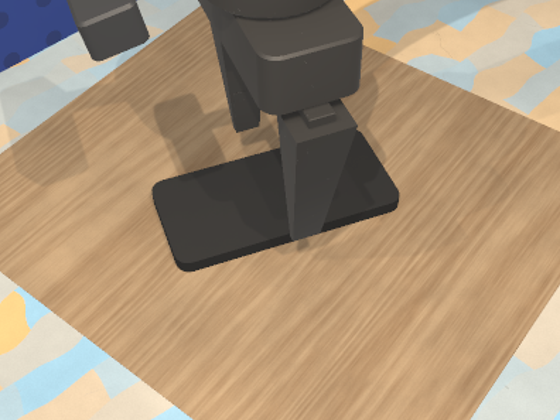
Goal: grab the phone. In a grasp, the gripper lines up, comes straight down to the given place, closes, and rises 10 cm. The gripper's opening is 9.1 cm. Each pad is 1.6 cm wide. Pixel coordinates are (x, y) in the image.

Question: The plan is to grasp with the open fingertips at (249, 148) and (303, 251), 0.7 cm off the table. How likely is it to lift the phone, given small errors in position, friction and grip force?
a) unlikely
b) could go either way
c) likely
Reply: b
